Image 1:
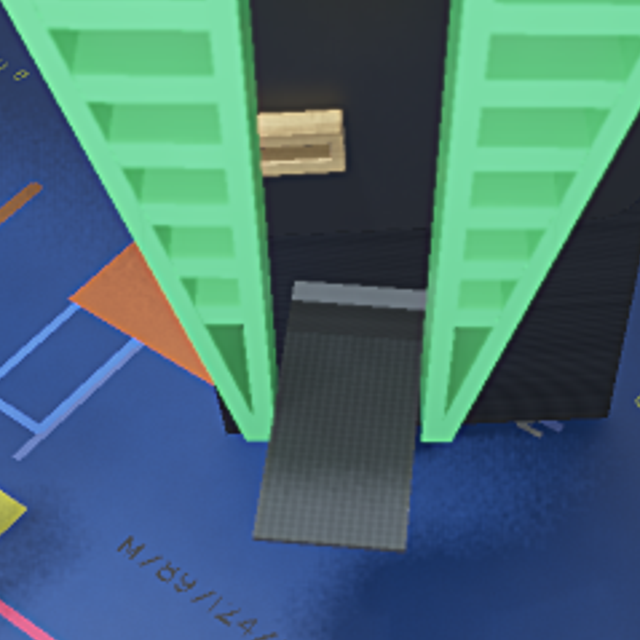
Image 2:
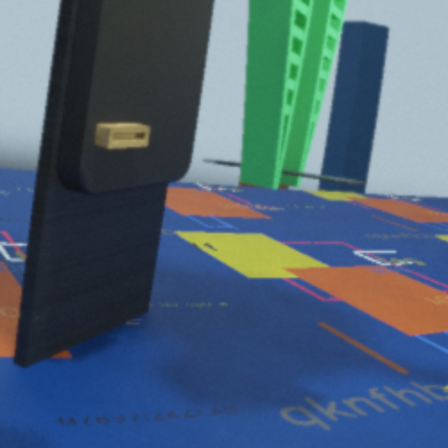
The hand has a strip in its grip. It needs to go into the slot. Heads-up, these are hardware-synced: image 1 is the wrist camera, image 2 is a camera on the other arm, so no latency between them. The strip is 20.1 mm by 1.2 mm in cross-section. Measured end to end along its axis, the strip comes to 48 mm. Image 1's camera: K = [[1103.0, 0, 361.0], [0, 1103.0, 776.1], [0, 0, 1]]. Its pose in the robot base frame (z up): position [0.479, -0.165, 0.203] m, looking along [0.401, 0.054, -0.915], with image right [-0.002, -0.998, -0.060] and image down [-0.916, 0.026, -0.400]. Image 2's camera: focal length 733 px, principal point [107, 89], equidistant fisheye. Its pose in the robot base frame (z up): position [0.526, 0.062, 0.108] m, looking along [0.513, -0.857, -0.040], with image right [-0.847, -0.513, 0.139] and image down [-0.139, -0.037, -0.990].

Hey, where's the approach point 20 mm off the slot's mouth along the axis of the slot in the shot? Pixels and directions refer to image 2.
[186, 147]
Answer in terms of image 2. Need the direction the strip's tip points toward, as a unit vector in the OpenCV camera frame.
[-0.80, -0.09, 0.59]
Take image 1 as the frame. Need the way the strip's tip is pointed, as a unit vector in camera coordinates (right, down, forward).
[0.09, -0.90, 0.43]
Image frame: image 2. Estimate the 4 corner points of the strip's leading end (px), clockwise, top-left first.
[203, 158], [231, 160], [230, 164], [202, 161]
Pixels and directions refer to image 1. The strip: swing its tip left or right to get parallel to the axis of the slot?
left
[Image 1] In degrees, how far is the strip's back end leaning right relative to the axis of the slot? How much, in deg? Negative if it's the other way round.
-5
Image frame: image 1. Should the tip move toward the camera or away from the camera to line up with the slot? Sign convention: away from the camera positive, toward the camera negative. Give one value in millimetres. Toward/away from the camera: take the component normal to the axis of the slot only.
-2.2
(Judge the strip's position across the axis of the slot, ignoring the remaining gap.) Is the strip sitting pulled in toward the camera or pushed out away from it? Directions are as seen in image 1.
Pushed out away from the camera, 2.2 mm.
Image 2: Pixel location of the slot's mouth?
[130, 136]
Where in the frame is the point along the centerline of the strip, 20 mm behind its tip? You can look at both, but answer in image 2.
[273, 170]
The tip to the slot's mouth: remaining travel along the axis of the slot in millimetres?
24.8 mm
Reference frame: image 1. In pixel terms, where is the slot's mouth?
[261, 156]
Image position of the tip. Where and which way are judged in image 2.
[217, 161]
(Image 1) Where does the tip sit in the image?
[361, 289]
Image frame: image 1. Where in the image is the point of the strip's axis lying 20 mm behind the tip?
[348, 388]
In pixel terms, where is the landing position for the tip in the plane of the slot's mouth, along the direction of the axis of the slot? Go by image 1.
[361, 174]
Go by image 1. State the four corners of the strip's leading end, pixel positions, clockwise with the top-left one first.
[294, 280], [428, 291], [428, 297], [295, 287]
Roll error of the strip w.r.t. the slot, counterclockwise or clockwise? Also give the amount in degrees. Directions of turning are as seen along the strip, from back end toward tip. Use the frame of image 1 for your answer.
clockwise, 4°
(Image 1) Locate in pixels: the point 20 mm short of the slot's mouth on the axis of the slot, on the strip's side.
[257, 248]
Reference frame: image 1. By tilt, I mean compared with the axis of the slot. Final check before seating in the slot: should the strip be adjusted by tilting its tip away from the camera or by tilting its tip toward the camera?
It should be adjusted by tilting its tip 2° toward the camera.
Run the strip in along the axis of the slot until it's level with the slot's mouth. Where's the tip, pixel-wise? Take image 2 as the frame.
[150, 147]
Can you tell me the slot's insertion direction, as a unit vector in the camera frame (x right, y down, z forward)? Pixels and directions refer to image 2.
[-0.85, -0.14, 0.51]
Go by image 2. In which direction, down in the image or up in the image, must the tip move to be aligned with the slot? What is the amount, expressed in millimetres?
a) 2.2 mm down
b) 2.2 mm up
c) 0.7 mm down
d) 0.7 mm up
b
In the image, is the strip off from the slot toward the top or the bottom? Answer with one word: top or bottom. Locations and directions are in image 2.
bottom
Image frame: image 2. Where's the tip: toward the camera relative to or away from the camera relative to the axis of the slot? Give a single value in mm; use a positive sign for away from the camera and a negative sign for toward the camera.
15.7
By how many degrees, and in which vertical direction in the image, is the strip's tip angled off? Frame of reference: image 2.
2° down
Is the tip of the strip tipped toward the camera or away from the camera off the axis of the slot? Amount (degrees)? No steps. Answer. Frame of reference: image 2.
away, 5°
